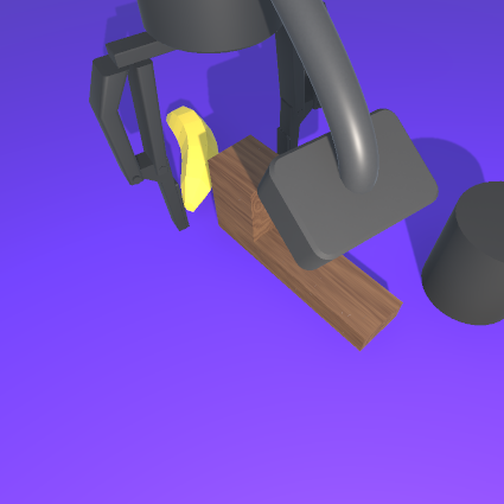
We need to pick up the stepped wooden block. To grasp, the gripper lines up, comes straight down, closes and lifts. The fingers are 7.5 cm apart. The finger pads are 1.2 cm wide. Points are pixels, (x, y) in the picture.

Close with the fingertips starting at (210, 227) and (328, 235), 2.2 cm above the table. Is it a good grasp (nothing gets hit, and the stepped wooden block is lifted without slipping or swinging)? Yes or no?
No
